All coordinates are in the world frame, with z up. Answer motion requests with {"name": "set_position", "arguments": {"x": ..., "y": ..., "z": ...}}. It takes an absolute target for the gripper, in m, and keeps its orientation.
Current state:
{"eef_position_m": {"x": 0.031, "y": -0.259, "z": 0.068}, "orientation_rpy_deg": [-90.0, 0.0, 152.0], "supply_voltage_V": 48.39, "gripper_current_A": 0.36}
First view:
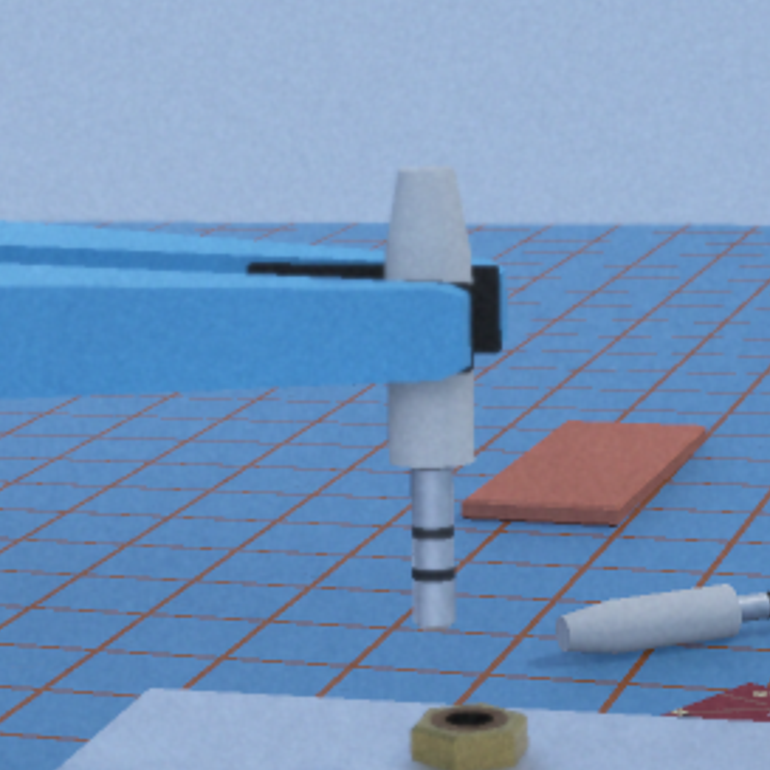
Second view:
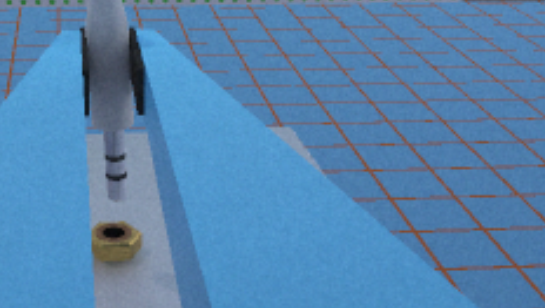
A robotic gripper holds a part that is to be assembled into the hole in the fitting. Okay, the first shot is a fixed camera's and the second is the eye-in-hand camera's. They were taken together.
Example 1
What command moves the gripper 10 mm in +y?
{"name": "set_position", "arguments": {"x": 0.031, "y": -0.249, "z": 0.068}}
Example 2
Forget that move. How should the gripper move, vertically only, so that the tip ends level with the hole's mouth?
{"name": "set_position", "arguments": {"x": 0.031, "y": -0.259, "z": 0.060}}
